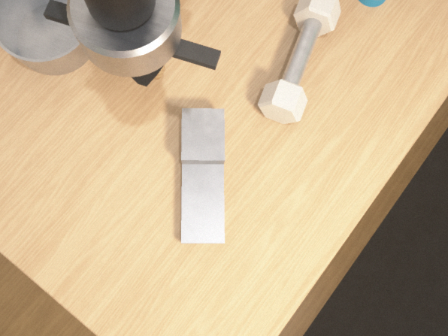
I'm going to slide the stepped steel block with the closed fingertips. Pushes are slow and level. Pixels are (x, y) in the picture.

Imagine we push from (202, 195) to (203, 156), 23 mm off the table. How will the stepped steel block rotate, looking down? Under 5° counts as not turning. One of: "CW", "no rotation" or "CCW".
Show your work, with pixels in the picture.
In the picture, it goes mostly up.
The center of mass is at (202, 165).
The push's line passes through the center of mass.
Pushing up, through the center of mass, slides it with almost no turn.
Answer: no rotation
